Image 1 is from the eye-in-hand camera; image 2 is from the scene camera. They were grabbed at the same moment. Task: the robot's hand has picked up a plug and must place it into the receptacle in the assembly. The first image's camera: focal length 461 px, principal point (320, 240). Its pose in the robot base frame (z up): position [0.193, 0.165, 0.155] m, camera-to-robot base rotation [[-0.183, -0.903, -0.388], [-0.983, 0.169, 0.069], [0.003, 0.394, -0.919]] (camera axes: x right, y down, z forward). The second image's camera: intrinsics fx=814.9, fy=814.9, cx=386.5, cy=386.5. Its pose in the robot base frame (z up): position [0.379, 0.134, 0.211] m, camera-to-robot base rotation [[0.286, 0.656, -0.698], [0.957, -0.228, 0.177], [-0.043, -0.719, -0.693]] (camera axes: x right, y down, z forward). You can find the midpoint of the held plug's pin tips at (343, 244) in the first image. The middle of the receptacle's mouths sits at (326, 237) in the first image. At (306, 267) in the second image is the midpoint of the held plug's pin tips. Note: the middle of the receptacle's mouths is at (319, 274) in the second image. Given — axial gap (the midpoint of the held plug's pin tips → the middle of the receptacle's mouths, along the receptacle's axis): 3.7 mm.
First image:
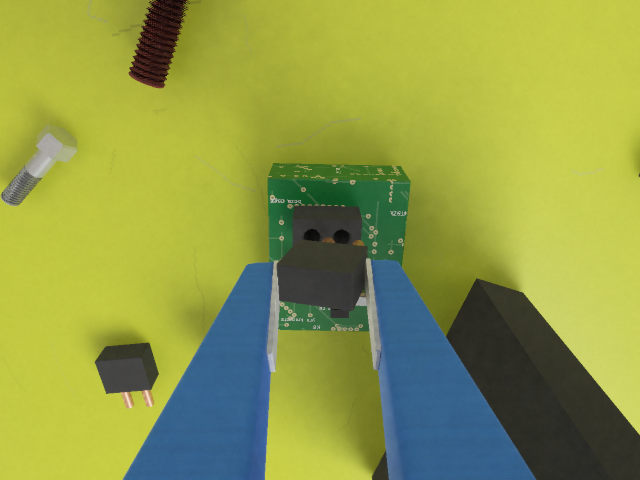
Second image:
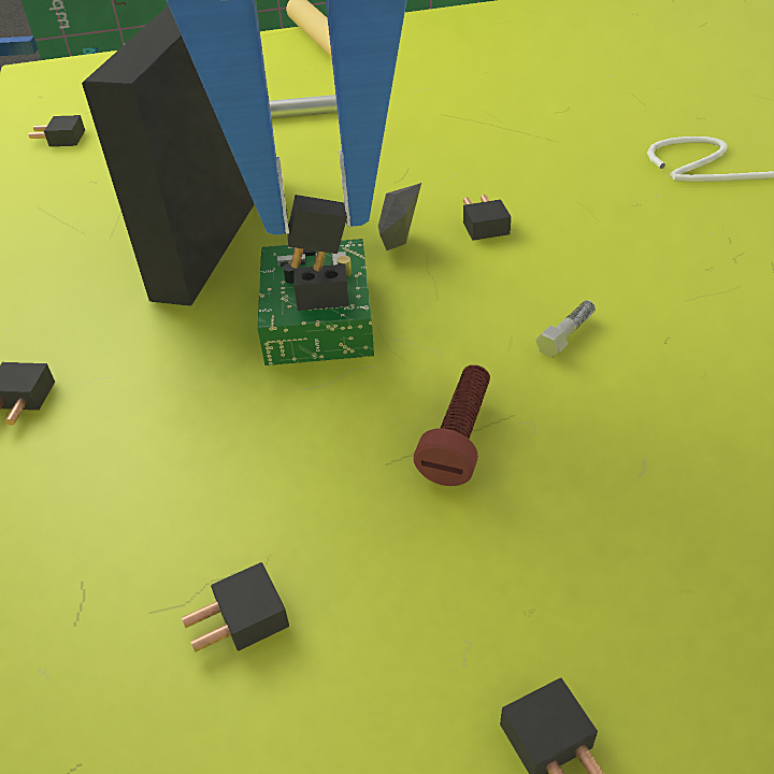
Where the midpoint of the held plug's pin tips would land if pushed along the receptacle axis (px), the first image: (342, 238)
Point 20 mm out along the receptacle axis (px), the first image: (328, 271)

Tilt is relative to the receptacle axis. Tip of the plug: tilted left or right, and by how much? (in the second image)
Left by 17°

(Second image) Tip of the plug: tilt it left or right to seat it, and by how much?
Right by 17°
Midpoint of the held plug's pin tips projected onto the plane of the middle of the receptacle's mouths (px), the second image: (307, 275)
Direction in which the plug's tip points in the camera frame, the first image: [0.30, -0.37, 0.88]
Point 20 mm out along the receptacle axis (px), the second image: (313, 226)

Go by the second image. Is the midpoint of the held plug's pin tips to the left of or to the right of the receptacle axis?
Left
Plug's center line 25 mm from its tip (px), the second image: (321, 206)
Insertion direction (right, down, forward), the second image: [0.04, 0.72, 0.69]

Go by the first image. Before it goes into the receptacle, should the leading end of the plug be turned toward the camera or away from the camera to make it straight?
toward

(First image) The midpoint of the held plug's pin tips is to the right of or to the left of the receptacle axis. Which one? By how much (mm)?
Right, 4.3 mm

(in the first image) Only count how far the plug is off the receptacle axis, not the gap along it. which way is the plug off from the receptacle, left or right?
right
